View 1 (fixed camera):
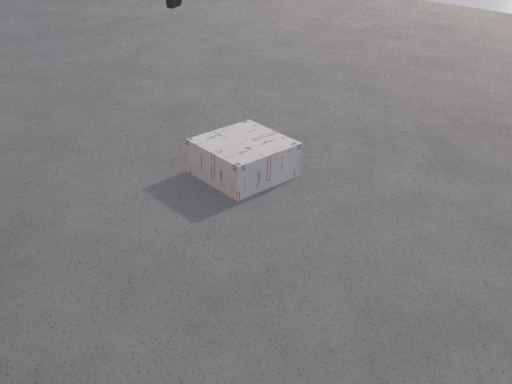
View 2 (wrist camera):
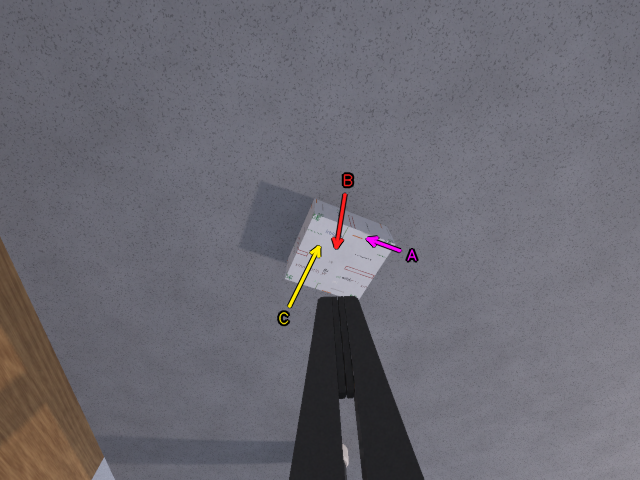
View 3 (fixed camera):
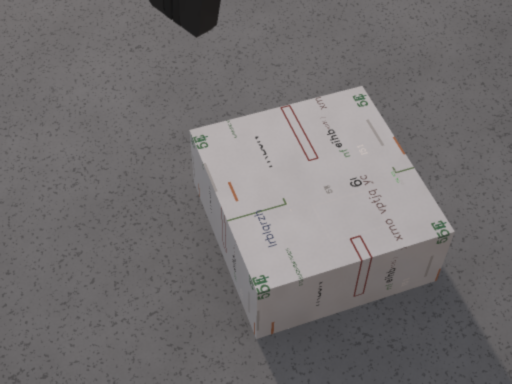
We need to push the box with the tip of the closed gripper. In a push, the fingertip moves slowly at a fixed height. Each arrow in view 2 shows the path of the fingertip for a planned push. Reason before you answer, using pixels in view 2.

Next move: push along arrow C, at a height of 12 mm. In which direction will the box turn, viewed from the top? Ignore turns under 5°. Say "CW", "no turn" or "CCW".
Center of mass: (336, 252)
Path: (289, 306) to (318, 247)
Looking along the push, its line passes 16 mm left of the center of mass.
Pushing on the left turns it clockwise.
Answer: CW
